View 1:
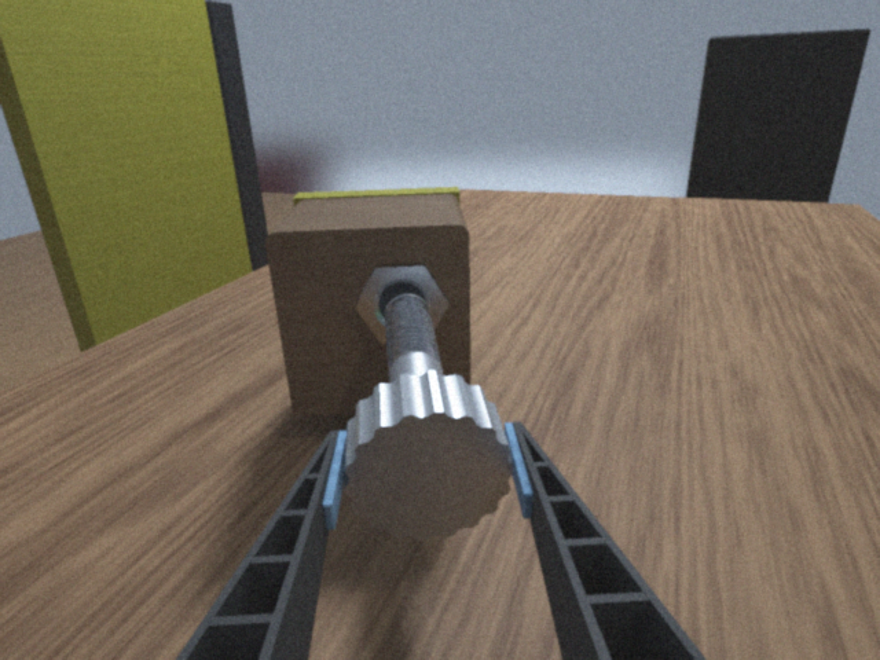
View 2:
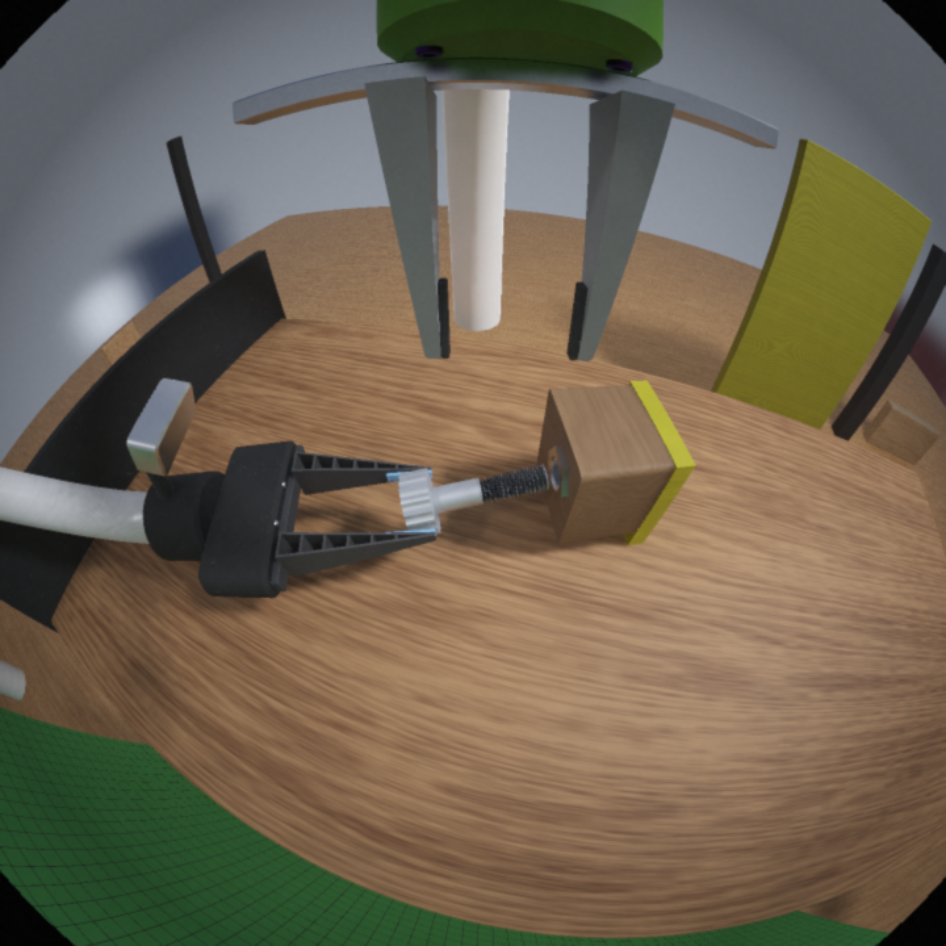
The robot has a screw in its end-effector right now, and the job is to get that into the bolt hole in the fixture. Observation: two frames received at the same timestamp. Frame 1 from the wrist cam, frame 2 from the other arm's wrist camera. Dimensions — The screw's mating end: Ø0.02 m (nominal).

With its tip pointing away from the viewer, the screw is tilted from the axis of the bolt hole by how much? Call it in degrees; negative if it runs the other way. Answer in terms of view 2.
-2
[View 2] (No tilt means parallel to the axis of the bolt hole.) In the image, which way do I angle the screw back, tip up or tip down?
Tip down
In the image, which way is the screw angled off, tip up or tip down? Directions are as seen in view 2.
Tip up
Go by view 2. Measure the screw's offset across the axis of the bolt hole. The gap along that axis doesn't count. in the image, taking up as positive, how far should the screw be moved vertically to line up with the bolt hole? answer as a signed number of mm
+2.1 mm
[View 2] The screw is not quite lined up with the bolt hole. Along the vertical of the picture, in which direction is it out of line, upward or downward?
Downward
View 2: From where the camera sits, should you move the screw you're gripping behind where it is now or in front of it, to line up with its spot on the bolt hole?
Behind
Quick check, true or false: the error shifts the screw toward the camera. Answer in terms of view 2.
True
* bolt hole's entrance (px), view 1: (402,306)
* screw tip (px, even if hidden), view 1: (407,312)
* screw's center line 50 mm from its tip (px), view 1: (416,376)
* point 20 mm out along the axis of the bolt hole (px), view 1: (401,323)
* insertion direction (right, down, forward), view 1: [-0.04, -0.41, 0.91]
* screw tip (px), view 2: (545,477)
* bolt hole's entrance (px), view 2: (554,473)
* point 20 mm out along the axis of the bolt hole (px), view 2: (528,476)
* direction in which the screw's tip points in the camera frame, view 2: [0.98, -0.20, 0.03]
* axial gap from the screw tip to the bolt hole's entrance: 7.5 mm
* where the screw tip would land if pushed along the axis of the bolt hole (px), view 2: (555,476)
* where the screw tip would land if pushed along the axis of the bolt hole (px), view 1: (407,306)
